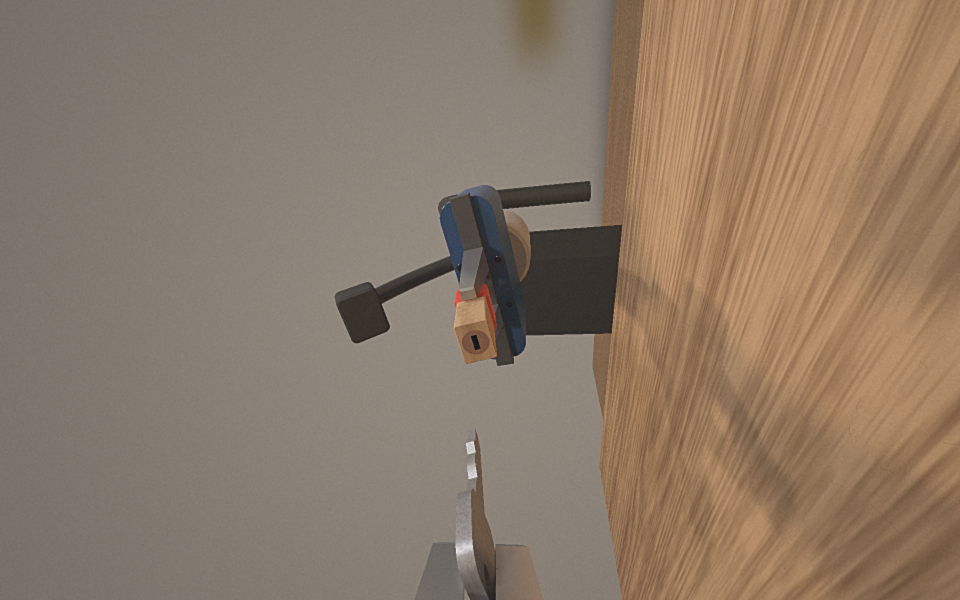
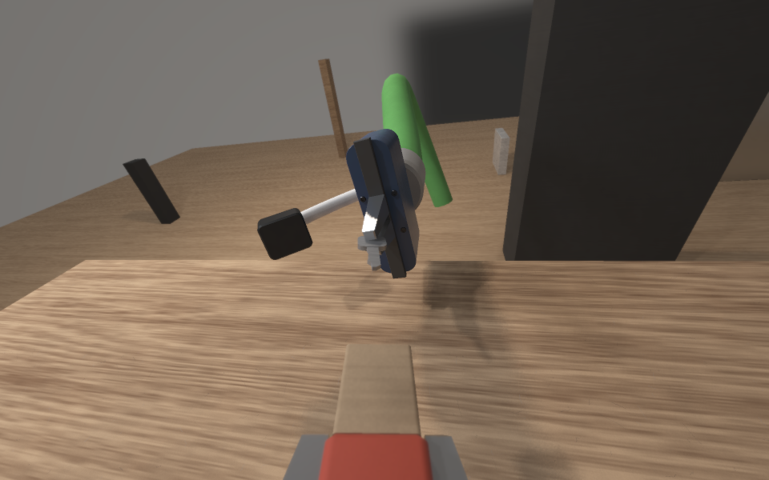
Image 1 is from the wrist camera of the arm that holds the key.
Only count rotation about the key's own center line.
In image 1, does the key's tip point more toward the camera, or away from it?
Away
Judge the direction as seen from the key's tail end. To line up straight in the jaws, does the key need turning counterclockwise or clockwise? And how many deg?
18 degrees clockwise
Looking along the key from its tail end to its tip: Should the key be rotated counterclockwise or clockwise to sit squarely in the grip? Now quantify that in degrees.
18 degrees clockwise
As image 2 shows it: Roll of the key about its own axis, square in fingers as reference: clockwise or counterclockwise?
Clockwise
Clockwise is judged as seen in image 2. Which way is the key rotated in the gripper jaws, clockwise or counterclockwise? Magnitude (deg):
18 degrees clockwise
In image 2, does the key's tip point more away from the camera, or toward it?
Toward
